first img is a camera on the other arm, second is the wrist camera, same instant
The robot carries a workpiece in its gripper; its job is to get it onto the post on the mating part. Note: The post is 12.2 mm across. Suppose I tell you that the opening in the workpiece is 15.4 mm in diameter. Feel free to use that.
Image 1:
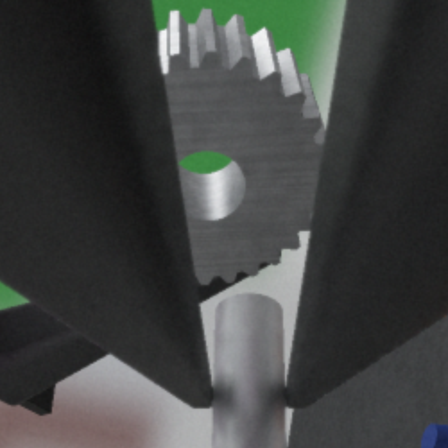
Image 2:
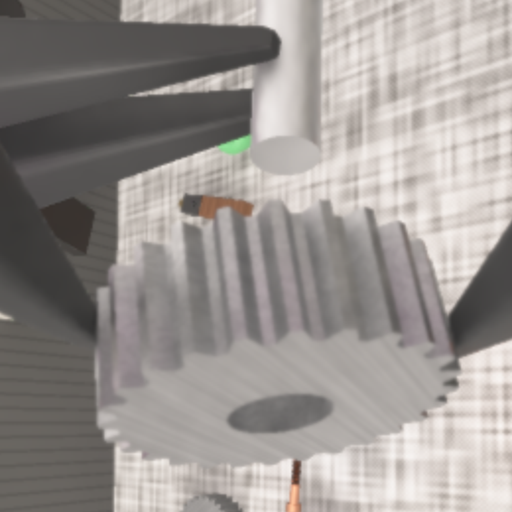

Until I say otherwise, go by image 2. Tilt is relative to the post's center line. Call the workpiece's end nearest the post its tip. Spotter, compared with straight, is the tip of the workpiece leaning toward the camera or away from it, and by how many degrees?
Away from the camera, 10°
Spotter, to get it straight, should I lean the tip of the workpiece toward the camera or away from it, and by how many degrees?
Toward the camera, 10°
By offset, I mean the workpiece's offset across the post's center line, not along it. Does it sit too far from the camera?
No.
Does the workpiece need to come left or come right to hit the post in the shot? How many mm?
Right, 2.7 mm
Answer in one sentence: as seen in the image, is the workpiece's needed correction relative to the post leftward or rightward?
Its needed correction is rightward.
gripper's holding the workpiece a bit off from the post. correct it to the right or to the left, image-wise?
to the right
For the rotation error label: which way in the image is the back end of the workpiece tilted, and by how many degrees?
Right, 9°
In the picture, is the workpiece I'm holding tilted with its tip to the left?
Yes
